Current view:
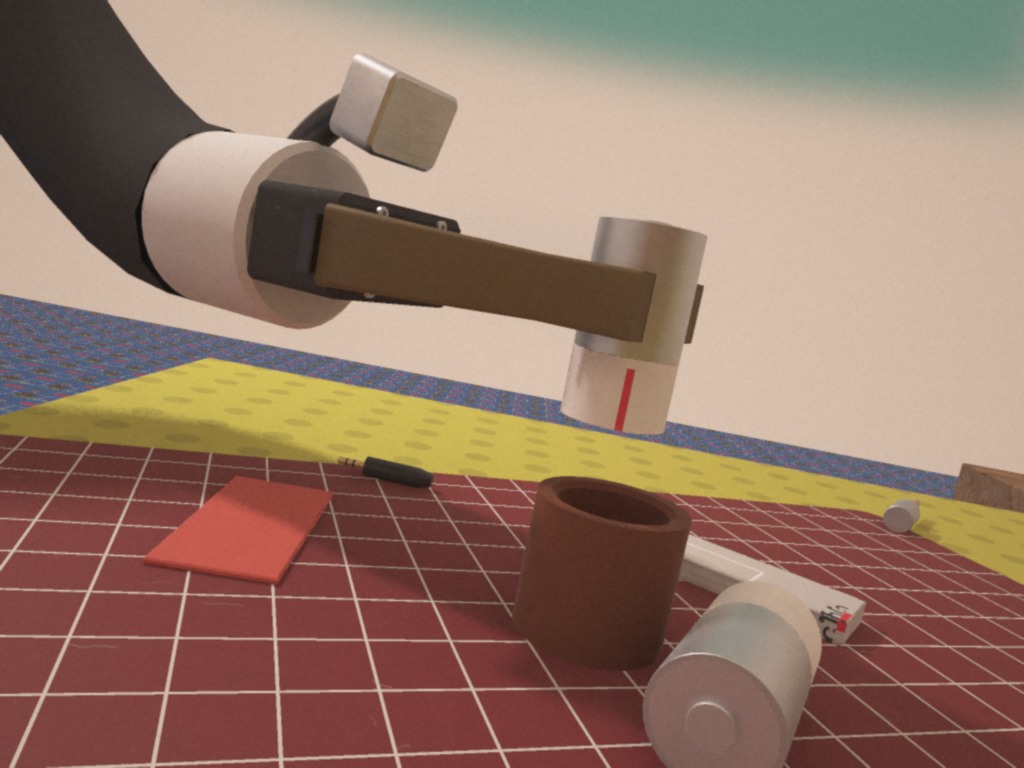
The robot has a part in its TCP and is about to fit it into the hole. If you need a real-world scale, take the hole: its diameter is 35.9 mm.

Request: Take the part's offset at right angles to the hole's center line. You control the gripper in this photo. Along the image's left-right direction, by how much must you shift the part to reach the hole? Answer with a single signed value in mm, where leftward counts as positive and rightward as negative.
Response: -6.0 mm

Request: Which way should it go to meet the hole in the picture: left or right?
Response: Right

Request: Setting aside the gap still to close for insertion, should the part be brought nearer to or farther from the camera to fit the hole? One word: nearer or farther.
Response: nearer
